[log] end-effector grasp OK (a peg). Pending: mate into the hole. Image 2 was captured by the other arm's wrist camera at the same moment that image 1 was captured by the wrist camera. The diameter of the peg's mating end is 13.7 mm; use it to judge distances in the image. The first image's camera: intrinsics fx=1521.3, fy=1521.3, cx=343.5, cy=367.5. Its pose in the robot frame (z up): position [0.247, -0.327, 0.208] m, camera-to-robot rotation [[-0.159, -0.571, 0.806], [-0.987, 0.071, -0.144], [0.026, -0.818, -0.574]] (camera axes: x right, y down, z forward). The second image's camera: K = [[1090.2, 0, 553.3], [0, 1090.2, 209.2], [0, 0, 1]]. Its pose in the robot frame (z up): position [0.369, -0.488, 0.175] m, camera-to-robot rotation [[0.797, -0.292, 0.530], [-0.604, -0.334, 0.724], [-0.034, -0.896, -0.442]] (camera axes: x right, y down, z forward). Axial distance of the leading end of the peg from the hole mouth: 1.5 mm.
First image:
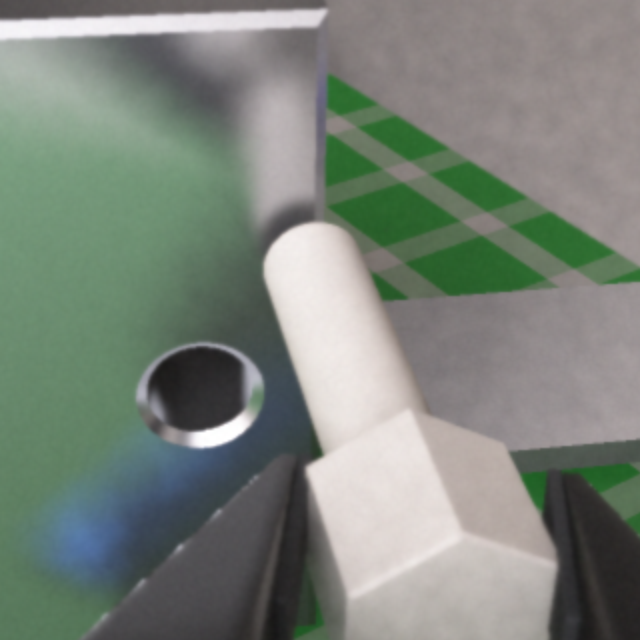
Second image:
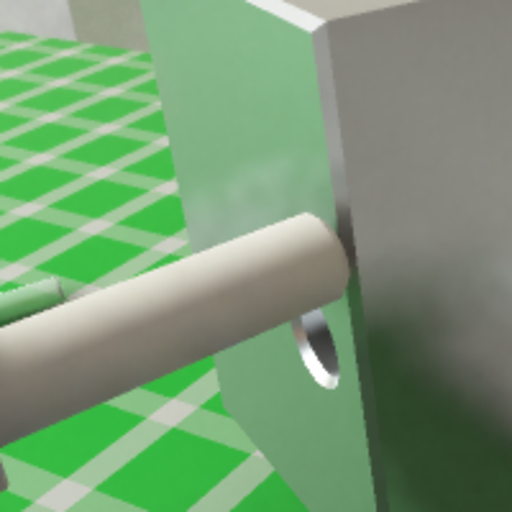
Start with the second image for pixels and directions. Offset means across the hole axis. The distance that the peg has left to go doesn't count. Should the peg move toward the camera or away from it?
away

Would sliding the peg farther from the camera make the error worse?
No

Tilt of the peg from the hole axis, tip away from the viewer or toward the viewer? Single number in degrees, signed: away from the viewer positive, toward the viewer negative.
2

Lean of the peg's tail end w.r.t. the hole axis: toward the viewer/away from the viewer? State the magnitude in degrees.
2° toward

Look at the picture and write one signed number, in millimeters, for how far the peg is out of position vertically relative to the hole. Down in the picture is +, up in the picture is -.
-11.5 mm
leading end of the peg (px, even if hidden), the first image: [310, 259]
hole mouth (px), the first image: [200, 396]
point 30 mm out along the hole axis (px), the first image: [219, 530]
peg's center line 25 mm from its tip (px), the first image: [350, 364]
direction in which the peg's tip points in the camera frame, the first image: [-0.22, -0.58, 0.78]
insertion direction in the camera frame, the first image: [-0.16, -0.57, 0.81]
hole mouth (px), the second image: [312, 337]
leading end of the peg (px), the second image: [329, 253]
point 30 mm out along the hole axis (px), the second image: [133, 406]
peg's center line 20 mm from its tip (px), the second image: [202, 304]
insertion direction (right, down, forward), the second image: [0.80, -0.29, 0.53]
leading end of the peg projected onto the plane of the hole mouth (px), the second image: [338, 249]
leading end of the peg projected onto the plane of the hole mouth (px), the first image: [308, 254]
